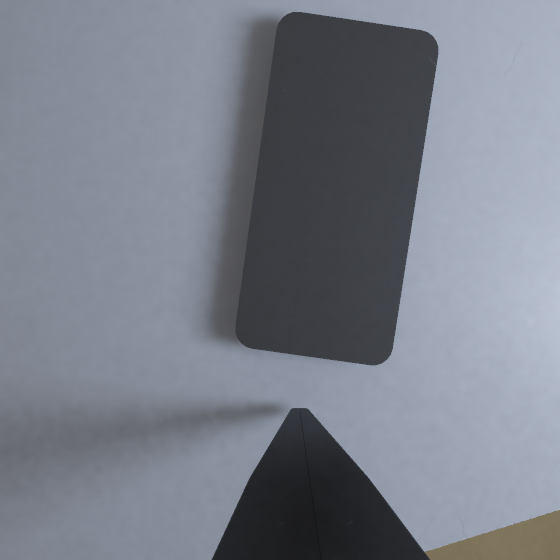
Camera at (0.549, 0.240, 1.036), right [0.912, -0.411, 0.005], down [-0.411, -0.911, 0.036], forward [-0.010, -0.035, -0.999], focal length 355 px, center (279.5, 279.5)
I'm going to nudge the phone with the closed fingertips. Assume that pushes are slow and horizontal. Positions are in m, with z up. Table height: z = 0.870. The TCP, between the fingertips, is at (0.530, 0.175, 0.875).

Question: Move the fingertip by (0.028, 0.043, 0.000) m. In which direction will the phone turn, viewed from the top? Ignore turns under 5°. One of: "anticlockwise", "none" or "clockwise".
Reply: none
